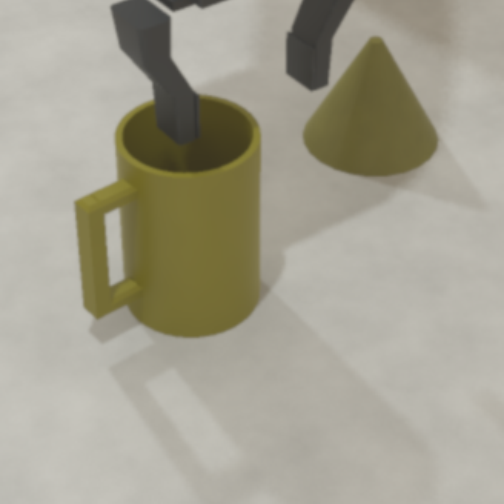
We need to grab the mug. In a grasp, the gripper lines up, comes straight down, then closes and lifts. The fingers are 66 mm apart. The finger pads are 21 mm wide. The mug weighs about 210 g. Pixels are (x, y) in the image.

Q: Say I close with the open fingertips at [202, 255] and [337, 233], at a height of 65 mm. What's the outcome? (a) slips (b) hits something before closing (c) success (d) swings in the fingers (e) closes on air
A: e
